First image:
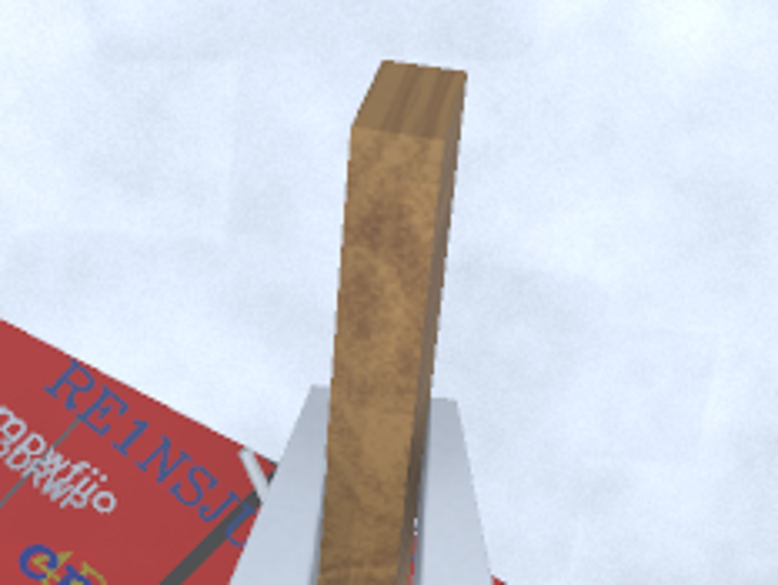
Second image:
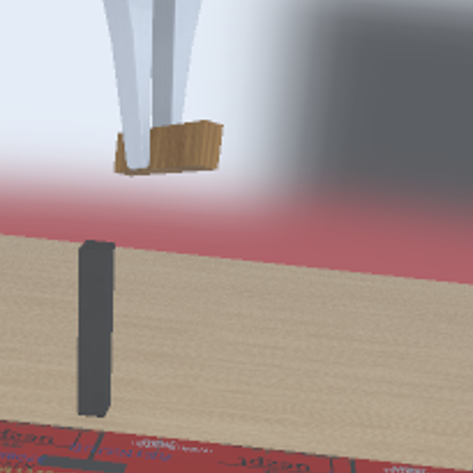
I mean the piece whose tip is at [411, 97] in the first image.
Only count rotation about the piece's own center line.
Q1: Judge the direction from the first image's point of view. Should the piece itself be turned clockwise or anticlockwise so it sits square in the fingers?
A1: anticlockwise
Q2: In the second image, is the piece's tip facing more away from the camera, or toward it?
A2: toward
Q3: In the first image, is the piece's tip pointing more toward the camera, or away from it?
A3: toward
